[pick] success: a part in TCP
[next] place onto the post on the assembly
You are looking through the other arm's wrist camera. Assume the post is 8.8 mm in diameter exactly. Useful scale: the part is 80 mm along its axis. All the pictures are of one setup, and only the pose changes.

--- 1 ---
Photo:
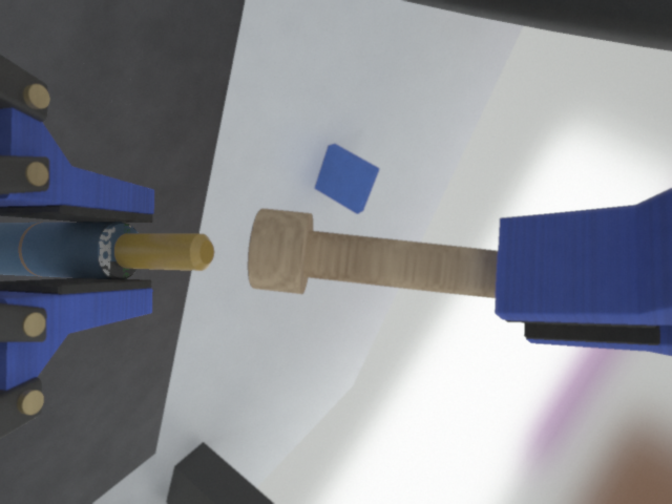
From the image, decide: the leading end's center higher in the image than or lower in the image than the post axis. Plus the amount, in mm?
Higher, 1.1 mm
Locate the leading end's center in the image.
(257, 248)
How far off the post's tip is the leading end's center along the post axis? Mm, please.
11.6 mm

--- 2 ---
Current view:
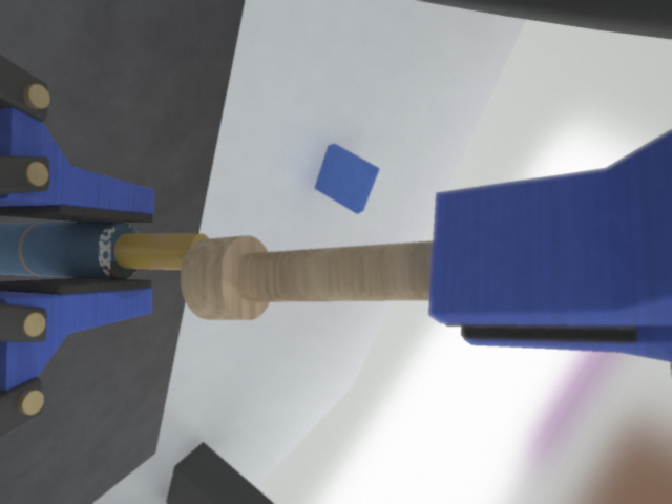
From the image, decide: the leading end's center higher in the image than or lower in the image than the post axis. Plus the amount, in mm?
Lower, 6.3 mm
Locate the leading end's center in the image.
(209, 279)
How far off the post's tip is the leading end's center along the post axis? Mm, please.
1.3 mm

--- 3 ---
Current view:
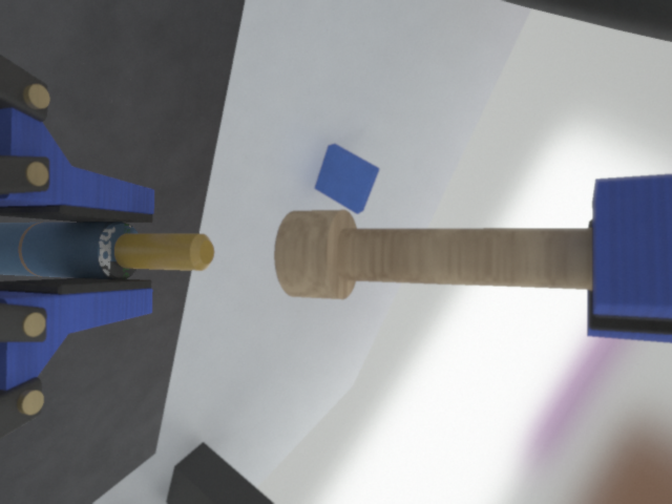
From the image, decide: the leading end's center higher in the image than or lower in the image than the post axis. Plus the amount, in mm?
0.0 mm
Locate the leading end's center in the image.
(294, 253)
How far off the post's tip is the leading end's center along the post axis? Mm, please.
23.1 mm

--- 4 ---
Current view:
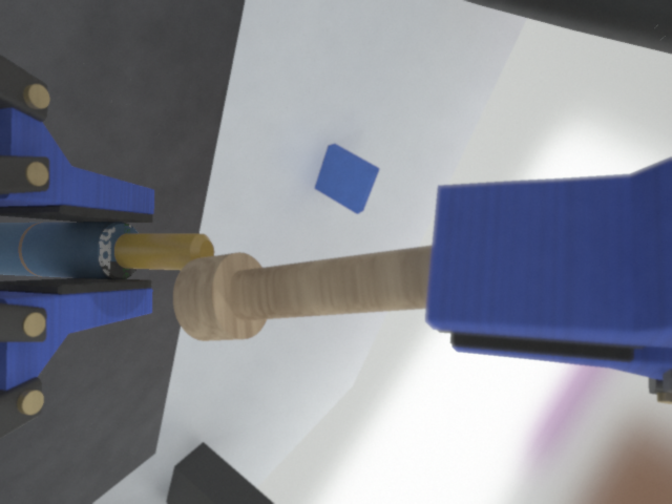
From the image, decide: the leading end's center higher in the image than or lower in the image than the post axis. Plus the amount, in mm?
Lower, 10.9 mm
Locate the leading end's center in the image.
(204, 299)
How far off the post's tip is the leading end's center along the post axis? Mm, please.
1.9 mm

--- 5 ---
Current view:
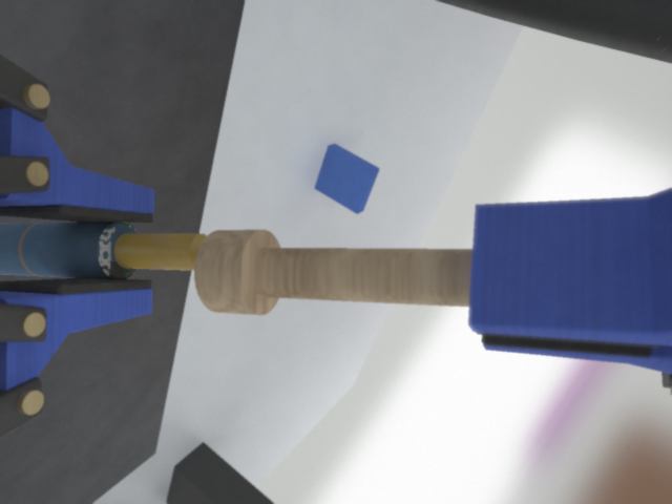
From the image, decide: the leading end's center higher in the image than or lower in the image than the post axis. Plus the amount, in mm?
Lower, 4.3 mm
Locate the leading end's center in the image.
(219, 271)
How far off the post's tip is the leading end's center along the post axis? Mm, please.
4.7 mm

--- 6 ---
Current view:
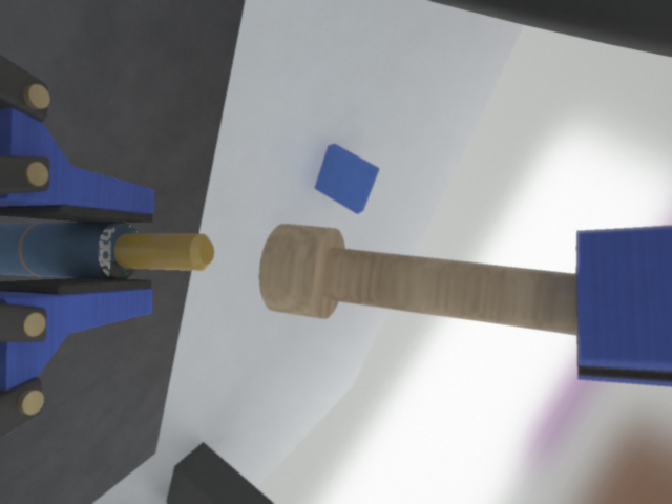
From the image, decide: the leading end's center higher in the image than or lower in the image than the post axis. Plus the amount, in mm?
Lower, 3.0 mm
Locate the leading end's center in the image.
(279, 267)
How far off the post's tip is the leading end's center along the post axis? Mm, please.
21.3 mm

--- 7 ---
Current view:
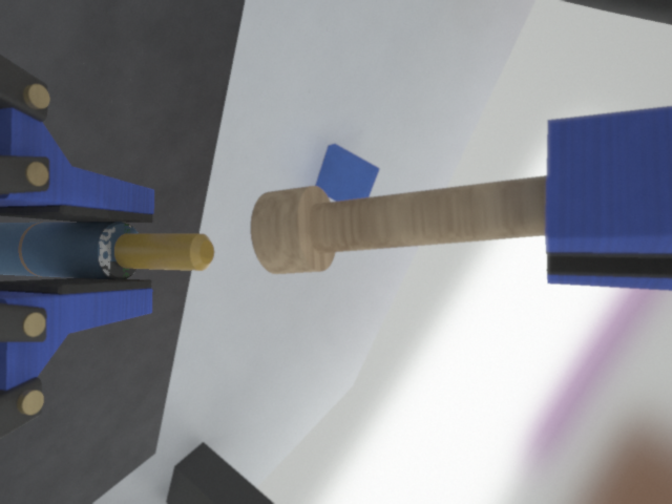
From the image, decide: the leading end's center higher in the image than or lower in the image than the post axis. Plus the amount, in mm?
Higher, 4.6 mm
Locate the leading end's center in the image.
(273, 233)
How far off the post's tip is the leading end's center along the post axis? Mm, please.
16.1 mm

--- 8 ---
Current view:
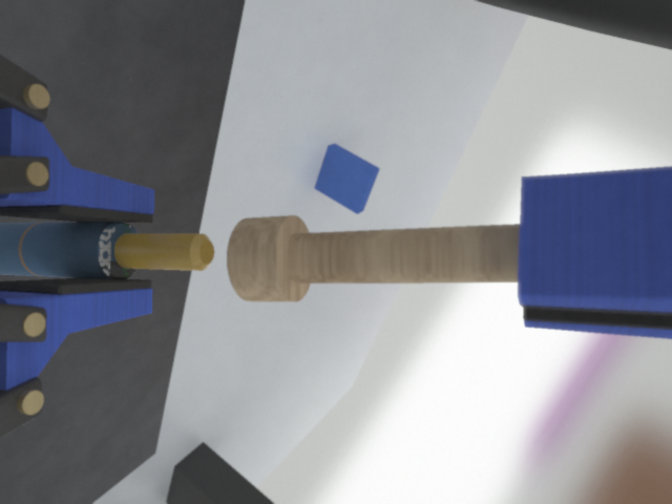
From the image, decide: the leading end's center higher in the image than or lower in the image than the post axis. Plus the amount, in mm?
Lower, 1.5 mm
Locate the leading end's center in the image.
(249, 259)
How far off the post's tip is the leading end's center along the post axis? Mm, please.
11.9 mm
